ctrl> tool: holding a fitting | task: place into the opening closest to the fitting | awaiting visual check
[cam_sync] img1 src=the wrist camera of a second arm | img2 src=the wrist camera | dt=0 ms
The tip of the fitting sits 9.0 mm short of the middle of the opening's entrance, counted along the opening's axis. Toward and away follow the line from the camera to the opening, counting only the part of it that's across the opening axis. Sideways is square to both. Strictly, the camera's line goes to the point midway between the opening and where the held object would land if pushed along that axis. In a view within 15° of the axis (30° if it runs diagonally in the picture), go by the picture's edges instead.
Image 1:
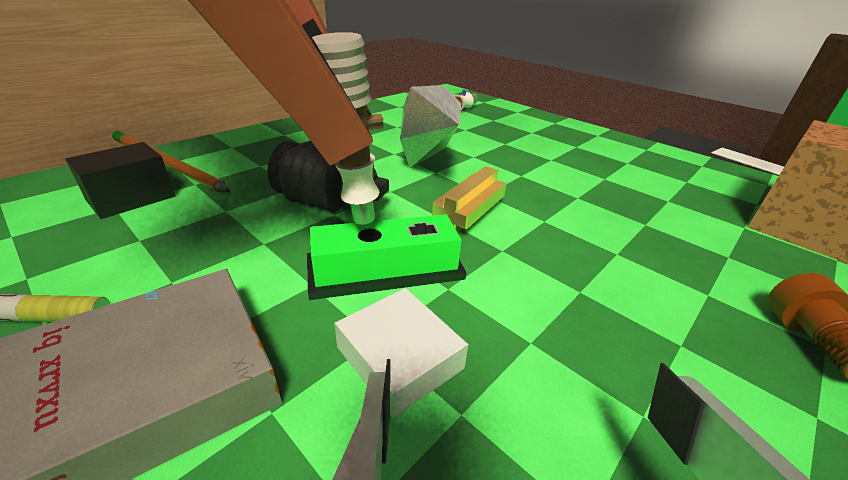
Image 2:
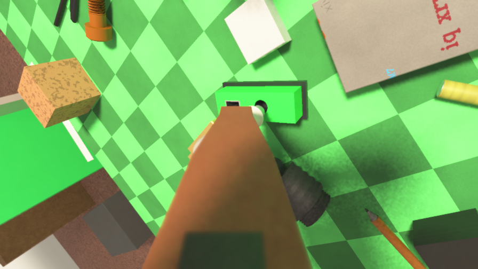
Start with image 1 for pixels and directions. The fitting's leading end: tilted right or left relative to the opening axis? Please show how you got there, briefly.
Leading end at [364, 218]
50 mm back along its center line: [346, 108]
If it were straight, that would be at [359, 106]
The difference has a component of 13.2 px left
At about 2.7 px/mm, that's 13.2 / 2.7 = 4.9 mm
Its tail end leans asin(4.9 / 50) = 6° that way, so its leading end points right
=> Right
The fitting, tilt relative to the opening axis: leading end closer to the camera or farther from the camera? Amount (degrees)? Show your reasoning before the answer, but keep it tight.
If it were straight, the fitting would be seen about 58° from end-on
It's seen about 56° from end-on
Its tail end leans 58 - 56 = 2° closer to the camera, so its leading end points farther from the camera
=> 2 degrees farther
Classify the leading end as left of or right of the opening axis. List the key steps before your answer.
Leading end at [364, 218], opening at [369, 235]
Gap along the axis ≈ 9.0 mm
Pushed straight in, it lands at [364, 235]
Its miss has a component of 4.8 px left
Scale that way ≈ 2.18 px/mm
Offset = 4.8 / 2.18 = 2.2 mm
=> Left
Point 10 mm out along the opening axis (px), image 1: [369, 216]
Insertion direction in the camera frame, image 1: [-0.05, 0.82, 0.57]
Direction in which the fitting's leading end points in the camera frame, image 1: [0.04, 0.78, 0.62]
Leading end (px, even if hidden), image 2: [258, 111]
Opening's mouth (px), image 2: [261, 106]
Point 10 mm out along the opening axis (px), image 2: [255, 111]
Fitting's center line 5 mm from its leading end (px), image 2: [256, 113]
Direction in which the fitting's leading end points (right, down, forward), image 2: [0.40, -0.38, 0.83]
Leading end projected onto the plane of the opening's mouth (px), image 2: [263, 107]
